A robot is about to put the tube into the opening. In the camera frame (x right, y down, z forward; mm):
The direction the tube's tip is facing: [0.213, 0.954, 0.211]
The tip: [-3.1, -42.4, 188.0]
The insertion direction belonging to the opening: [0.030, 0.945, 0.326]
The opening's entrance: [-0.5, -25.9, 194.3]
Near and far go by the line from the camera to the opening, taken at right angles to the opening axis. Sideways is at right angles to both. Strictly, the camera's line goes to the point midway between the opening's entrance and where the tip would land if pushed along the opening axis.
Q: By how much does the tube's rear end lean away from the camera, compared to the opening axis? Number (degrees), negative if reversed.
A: 6.7
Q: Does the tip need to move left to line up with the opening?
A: no
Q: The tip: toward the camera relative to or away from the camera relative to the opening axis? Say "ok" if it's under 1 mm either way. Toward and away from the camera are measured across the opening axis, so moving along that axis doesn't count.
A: ok
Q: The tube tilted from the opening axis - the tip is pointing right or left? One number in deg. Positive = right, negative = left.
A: 10.5
